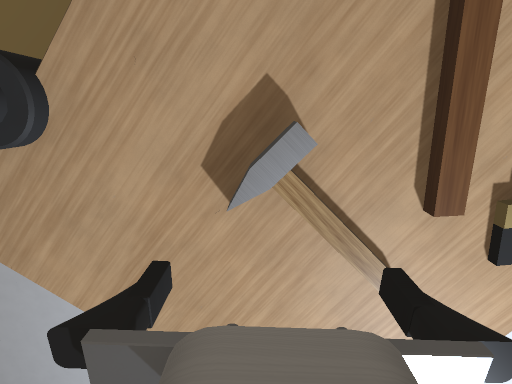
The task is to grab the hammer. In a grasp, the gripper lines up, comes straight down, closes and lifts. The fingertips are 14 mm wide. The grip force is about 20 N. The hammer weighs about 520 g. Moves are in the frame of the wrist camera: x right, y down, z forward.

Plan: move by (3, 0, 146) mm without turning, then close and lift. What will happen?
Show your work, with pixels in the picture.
Open fingertips: (218, 231) and (318, 233)
Their height above the table: 7 mm
Way in: a finger hits the hammer at (329, 243).
Answer: A finger hits the hammer on the way in.

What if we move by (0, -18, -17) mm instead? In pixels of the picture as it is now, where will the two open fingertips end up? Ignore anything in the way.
(159, 245) and (399, 253)

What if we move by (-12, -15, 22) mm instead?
(164, 237) and (343, 242)

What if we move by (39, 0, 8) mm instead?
(248, 270) and (446, 276)

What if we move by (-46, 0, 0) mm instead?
(83, 274) and (290, 281)
